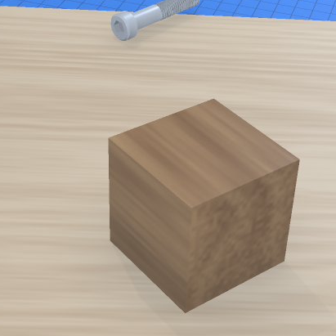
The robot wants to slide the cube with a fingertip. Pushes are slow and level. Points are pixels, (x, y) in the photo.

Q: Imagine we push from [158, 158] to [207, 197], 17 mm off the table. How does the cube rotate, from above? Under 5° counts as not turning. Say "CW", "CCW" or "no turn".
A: CW
